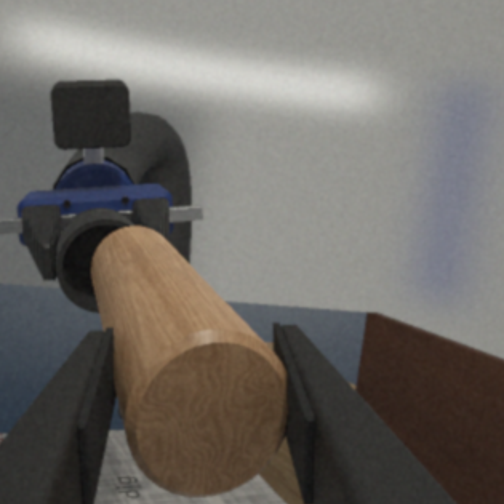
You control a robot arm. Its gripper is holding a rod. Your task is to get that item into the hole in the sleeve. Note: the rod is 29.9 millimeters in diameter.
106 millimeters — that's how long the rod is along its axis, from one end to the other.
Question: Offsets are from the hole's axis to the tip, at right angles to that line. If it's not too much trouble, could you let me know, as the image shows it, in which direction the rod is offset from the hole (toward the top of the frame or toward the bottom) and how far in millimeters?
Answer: Toward the top of the frame, 5 mm

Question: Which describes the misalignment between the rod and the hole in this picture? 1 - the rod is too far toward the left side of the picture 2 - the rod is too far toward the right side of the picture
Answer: 2

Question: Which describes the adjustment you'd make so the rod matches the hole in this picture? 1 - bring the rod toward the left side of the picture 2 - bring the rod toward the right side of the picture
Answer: 1
